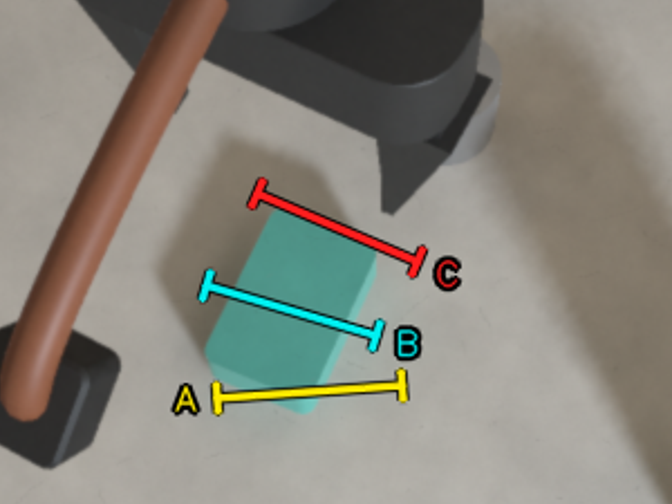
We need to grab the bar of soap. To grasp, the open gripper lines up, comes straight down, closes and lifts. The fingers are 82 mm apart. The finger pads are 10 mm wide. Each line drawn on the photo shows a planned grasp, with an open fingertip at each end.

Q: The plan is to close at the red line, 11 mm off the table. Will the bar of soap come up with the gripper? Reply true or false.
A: false
